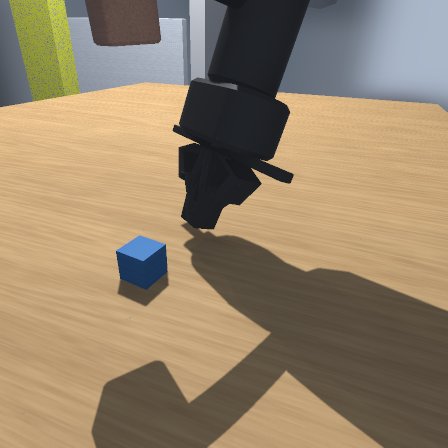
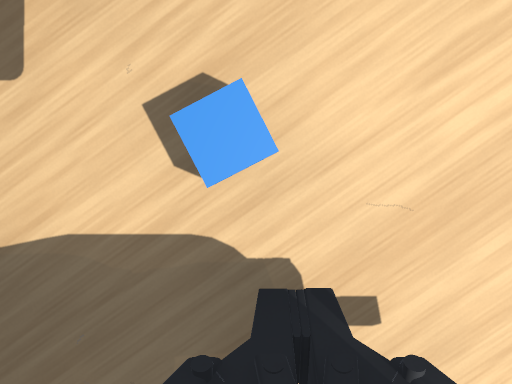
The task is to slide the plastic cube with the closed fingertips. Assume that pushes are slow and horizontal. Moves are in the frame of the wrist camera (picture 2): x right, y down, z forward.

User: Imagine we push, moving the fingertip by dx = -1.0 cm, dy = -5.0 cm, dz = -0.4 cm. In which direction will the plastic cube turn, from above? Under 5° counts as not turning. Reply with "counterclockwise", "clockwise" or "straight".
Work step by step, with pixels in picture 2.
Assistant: The push goes from [294, 313] to [260, 136].
In picture 2, it goes mostly up.
The center of mass is at [227, 136].
The push's line passes right of the center of mass.
Pushing up, right of the center of mass, turns it counterclockwise.
Answer: counterclockwise
